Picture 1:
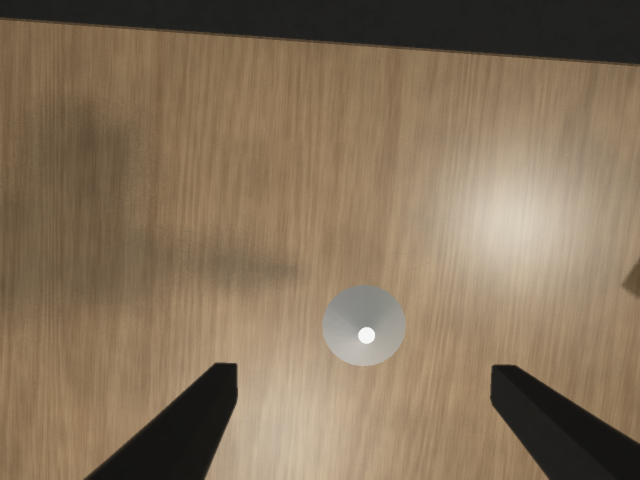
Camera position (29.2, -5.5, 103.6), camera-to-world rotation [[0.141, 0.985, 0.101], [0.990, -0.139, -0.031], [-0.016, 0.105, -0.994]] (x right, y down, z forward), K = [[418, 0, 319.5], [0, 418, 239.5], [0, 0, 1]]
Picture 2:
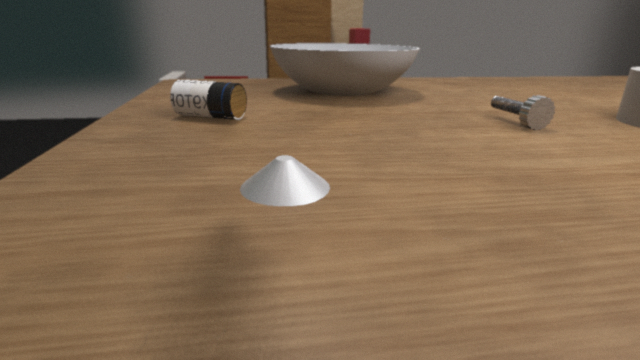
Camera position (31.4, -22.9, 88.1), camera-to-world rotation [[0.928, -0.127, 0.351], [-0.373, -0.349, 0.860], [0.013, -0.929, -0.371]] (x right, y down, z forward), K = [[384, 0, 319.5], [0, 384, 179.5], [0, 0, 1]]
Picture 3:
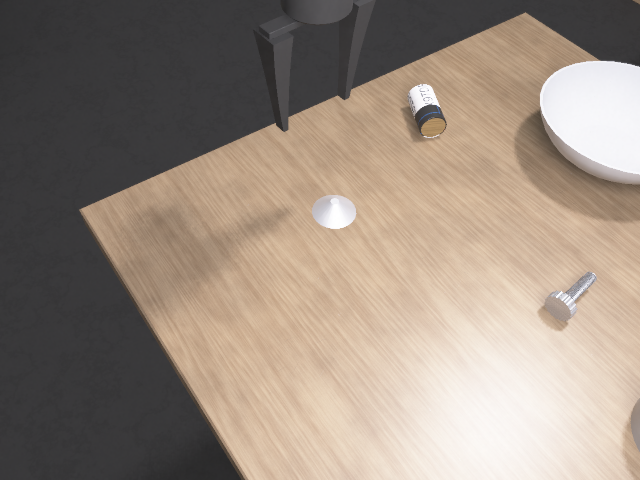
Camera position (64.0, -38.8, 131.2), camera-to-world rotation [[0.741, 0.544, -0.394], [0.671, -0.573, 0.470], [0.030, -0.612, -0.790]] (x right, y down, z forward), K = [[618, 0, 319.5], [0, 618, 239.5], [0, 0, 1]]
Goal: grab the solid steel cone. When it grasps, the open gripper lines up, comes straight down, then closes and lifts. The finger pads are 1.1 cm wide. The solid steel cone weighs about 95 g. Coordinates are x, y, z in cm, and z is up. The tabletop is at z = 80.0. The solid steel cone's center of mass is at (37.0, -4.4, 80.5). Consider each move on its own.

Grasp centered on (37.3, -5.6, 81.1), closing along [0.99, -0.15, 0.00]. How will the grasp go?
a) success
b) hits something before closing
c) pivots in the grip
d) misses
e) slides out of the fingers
e

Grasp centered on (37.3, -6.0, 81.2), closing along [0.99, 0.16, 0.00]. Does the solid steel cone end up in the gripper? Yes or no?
No
